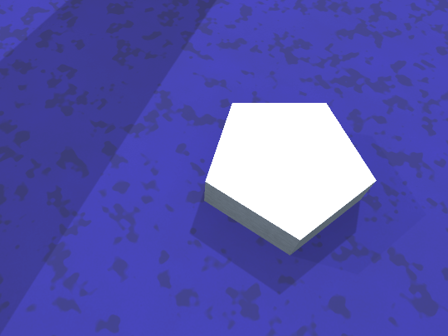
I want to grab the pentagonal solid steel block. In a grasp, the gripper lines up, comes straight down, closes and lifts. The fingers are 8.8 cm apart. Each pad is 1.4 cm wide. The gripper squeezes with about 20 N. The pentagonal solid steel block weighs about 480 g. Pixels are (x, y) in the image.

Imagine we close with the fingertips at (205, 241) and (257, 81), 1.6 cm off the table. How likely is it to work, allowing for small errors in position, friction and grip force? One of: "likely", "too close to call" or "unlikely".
too close to call
